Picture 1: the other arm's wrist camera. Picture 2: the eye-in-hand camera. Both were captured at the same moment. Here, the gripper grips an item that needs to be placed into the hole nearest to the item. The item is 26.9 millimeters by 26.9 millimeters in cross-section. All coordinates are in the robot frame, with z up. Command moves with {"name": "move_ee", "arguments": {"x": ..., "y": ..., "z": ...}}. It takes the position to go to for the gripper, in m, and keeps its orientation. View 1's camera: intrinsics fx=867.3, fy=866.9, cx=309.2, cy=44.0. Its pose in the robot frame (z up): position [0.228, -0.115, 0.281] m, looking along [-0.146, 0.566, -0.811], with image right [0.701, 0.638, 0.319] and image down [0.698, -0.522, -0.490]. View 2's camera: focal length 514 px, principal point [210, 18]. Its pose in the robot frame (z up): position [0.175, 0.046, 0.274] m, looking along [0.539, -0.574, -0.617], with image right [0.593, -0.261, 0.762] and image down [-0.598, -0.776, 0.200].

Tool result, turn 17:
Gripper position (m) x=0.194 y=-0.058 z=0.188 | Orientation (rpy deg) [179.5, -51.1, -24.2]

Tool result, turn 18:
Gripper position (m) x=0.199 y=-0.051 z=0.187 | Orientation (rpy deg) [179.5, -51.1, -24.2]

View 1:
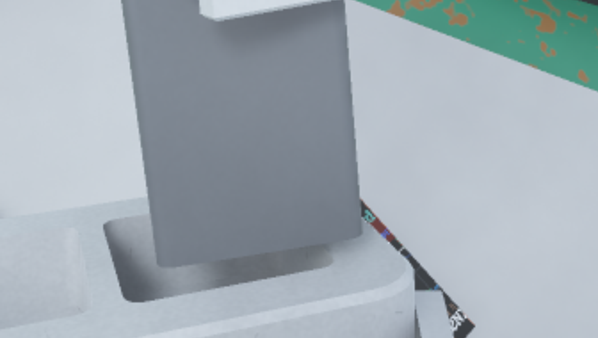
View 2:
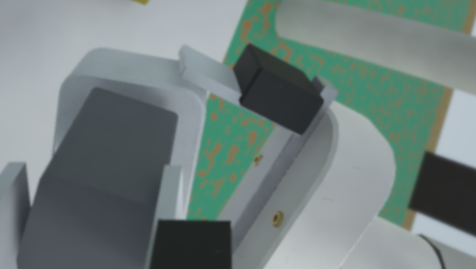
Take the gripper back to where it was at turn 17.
{"name": "move_ee", "arguments": {"x": 0.194, "y": -0.058, "z": 0.188}}

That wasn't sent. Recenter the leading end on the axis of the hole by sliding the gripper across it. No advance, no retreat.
{"name": "move_ee", "arguments": {"x": 0.196, "y": -0.056, "z": 0.187}}
